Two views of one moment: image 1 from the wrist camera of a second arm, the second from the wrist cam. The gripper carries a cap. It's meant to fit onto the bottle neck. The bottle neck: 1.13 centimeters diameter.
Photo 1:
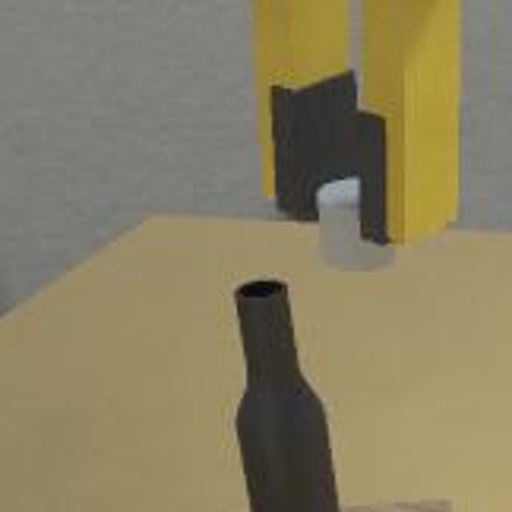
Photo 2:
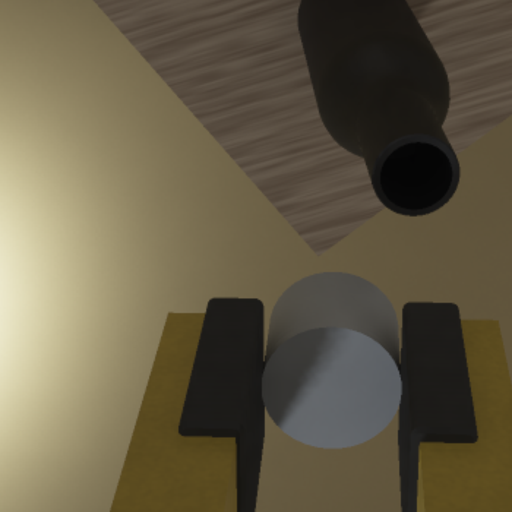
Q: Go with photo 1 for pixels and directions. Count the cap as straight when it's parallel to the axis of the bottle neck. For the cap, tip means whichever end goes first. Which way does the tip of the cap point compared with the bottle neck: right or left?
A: Left
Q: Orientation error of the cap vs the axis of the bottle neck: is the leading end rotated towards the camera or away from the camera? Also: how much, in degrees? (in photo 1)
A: 4.5° away
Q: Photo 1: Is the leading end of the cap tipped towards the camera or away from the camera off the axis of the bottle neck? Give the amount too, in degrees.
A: 4.5° away
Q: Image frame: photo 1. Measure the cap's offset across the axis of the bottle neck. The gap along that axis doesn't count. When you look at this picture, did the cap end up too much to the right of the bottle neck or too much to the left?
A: right
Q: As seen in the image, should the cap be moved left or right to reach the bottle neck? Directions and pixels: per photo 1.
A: Left
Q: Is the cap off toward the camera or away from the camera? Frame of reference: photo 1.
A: away from the camera
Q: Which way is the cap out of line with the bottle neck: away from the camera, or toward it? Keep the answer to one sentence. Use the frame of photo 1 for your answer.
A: It is out of line away from the camera.
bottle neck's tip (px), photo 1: [260, 289]
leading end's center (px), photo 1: [359, 256]
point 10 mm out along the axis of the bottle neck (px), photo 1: [253, 244]
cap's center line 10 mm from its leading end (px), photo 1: [358, 212]
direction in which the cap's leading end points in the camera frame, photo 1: [-0.03, 0.83, 0.55]
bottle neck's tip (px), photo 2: [416, 176]
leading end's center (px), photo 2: [333, 328]
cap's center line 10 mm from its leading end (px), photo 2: [332, 369]
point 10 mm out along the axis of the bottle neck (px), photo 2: [429, 208]
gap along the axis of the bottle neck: 2 mm
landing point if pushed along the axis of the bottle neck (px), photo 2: [332, 320]
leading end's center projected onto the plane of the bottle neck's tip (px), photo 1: [360, 265]
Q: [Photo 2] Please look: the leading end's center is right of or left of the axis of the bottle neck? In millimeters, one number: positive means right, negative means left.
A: -15
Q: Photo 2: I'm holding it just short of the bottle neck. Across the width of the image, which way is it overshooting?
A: To the left.
